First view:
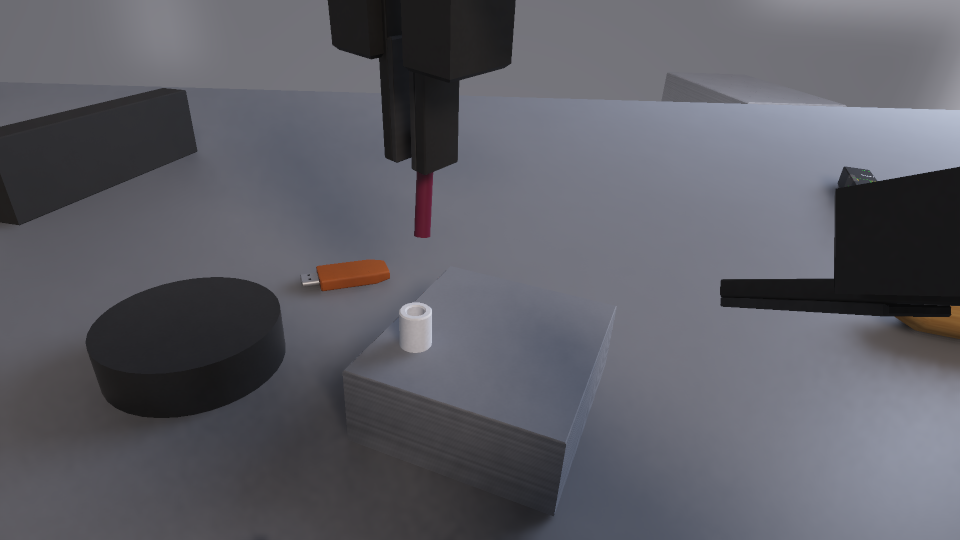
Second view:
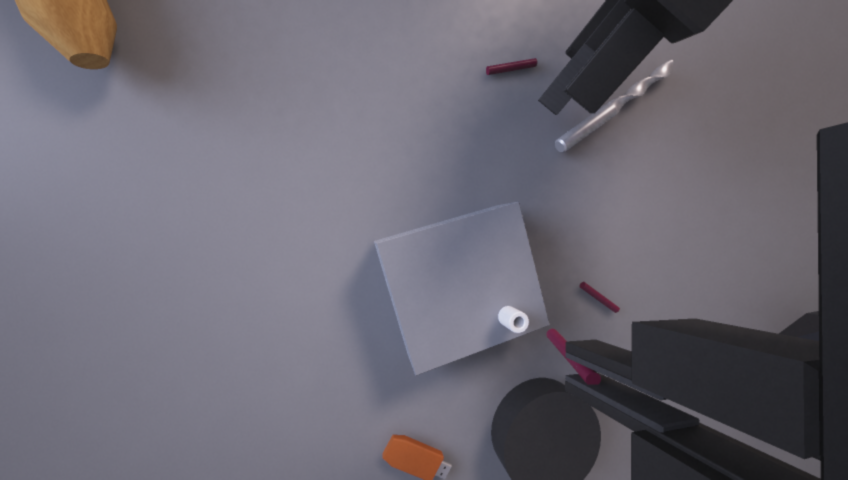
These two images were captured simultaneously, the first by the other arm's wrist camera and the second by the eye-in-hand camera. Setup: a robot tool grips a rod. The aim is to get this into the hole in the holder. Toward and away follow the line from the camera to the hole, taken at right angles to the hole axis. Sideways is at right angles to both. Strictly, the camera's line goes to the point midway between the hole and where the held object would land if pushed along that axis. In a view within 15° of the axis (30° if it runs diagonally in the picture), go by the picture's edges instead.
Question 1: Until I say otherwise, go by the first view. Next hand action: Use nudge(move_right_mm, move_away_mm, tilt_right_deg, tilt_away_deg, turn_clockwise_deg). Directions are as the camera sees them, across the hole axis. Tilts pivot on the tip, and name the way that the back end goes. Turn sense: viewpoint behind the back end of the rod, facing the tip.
nudge(-1.7, 2.0, -2, -13, 0)
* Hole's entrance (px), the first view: [415, 310]
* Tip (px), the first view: [422, 236]
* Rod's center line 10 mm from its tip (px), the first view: [423, 196]
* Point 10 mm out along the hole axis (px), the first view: [415, 278]
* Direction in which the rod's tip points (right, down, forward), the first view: [-0.07, 0.96, 0.26]
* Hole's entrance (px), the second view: [519, 322]
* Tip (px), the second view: [552, 334]
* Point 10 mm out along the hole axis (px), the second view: [531, 330]
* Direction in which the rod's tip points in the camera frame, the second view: [-0.02, -0.16, 0.99]
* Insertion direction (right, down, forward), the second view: [-0.20, -0.04, 0.98]
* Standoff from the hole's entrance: 23 mm
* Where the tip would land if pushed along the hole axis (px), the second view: [519, 316]
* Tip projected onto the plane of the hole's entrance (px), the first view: [421, 314]
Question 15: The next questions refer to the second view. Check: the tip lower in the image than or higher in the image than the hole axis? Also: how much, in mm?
Higher, 2 mm
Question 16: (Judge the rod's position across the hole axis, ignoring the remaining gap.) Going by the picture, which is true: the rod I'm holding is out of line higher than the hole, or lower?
higher
